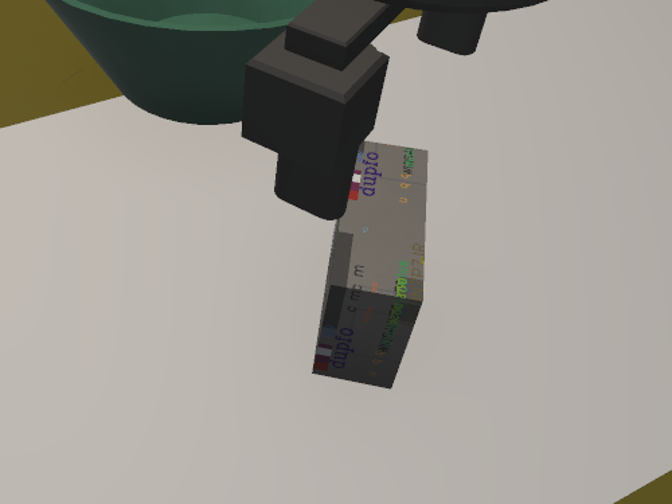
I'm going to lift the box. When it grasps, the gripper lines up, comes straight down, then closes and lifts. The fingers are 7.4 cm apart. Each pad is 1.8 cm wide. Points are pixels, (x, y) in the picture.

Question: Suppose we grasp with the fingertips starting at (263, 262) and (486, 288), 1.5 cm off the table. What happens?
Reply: It's held firmly, and lifts cleanly.
